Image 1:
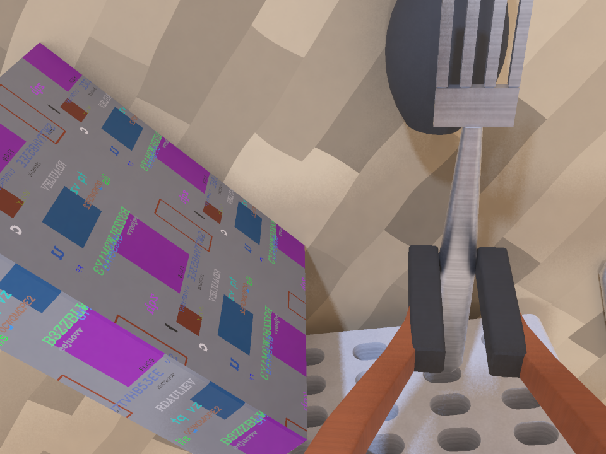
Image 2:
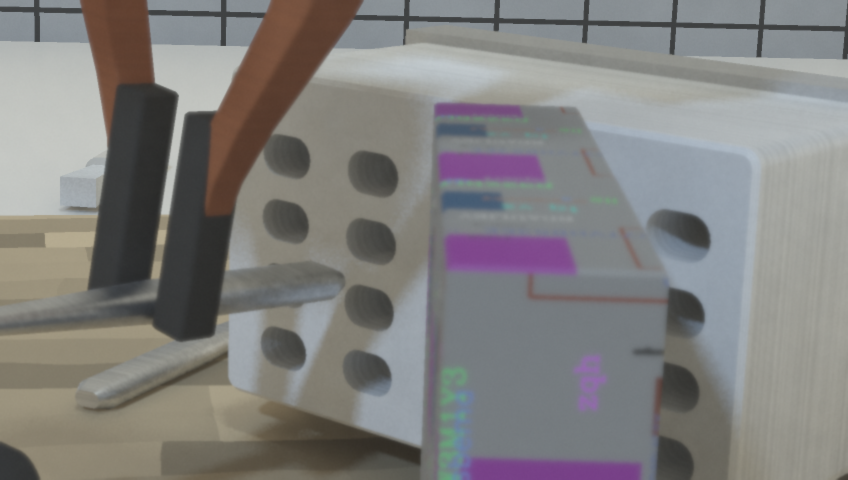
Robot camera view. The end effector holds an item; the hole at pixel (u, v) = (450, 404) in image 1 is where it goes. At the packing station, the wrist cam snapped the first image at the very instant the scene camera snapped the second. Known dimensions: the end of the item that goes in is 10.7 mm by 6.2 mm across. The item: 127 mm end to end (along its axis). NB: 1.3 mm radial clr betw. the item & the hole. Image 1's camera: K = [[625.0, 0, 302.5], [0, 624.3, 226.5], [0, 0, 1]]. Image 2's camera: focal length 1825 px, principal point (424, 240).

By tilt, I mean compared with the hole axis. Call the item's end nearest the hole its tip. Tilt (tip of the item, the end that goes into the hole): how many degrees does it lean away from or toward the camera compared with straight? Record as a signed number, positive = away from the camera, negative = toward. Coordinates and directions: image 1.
4°
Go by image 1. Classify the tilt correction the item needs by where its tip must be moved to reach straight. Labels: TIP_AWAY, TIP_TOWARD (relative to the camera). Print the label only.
TIP_TOWARD
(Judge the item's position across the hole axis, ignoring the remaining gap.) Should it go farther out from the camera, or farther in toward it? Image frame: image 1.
Farther in toward the camera, 5 mm.
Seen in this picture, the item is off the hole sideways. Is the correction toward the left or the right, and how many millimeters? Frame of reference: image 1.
Toward the right, 2 mm
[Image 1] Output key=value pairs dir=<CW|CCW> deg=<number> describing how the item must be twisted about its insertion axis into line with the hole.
dir=CCW deg=8
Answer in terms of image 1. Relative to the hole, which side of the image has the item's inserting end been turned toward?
Left
